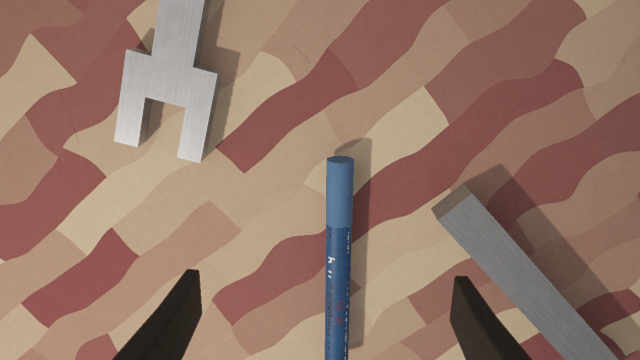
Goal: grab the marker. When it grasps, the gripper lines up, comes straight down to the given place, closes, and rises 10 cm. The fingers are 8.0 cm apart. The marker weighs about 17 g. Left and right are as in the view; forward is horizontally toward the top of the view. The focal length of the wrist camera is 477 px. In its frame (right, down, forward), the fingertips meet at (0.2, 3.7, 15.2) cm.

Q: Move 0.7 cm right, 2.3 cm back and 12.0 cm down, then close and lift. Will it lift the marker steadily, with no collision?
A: No.

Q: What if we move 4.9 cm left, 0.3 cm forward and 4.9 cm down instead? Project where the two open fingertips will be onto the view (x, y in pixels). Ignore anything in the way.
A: (114, 221) and (305, 226)

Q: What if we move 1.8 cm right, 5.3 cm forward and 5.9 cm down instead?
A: (272, 98) and (472, 102)

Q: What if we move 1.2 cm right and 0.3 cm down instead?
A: (241, 288) and (488, 294)
